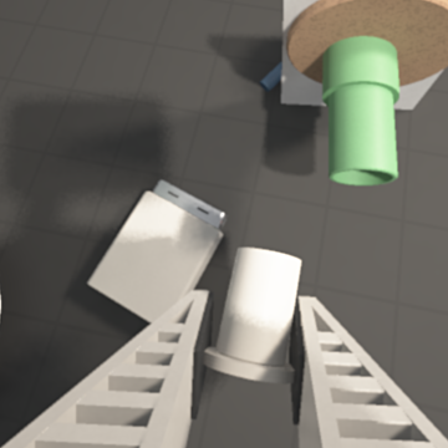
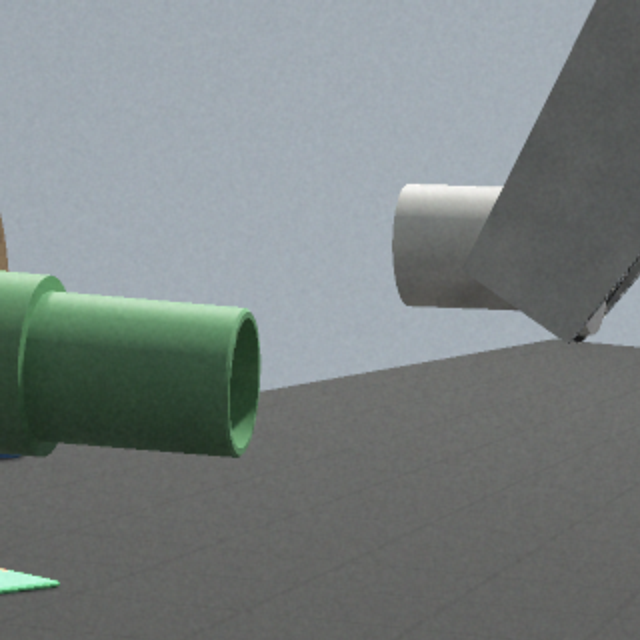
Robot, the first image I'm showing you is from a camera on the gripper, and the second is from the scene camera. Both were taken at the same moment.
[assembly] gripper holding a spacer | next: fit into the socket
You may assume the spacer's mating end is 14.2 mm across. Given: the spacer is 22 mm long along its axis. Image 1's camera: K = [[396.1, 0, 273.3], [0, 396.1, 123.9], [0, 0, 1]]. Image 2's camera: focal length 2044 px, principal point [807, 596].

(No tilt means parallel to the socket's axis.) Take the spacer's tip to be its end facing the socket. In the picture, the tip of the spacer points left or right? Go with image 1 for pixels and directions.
right
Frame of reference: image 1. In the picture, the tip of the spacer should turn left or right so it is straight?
left
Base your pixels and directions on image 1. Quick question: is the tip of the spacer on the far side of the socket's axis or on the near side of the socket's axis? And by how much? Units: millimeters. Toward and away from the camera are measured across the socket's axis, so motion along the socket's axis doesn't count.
23 mm to the near side
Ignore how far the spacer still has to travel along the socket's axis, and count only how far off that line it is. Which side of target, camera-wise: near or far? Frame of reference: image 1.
Near.
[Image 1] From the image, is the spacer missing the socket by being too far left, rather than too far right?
Yes
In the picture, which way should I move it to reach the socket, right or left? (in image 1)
right
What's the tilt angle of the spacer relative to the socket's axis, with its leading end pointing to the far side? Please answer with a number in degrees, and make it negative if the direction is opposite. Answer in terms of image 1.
3.8
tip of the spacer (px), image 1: [269, 255]
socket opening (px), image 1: [362, 177]
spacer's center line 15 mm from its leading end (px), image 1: [255, 330]
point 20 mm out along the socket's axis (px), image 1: [364, 250]
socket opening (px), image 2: [244, 383]
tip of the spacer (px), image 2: [409, 245]
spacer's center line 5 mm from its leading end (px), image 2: [451, 247]
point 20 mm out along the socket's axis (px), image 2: [399, 396]
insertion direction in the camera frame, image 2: [-0.99, -0.08, -0.06]
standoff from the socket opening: 24 mm
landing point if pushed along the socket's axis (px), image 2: [204, 227]
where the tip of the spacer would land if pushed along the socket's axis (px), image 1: [275, 152]
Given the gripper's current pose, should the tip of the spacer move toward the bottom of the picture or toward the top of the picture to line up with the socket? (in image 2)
down
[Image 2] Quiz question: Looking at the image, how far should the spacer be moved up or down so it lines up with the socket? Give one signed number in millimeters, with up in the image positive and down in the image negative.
-19 mm
